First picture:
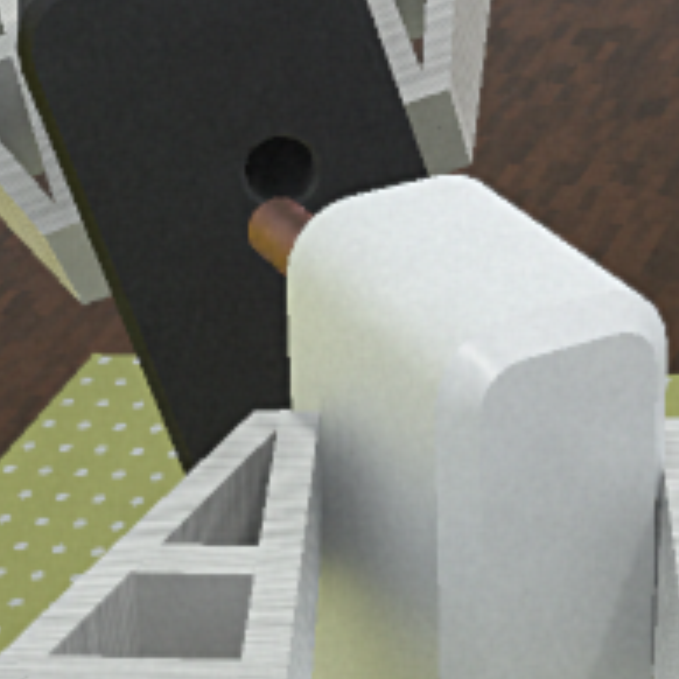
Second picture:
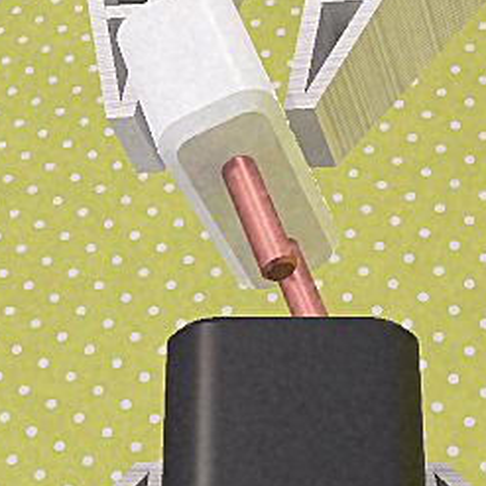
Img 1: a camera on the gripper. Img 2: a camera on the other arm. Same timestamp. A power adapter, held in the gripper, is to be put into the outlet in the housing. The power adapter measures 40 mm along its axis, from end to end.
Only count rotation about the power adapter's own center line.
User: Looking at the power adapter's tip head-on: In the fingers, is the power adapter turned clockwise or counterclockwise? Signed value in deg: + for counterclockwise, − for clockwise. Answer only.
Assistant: -2
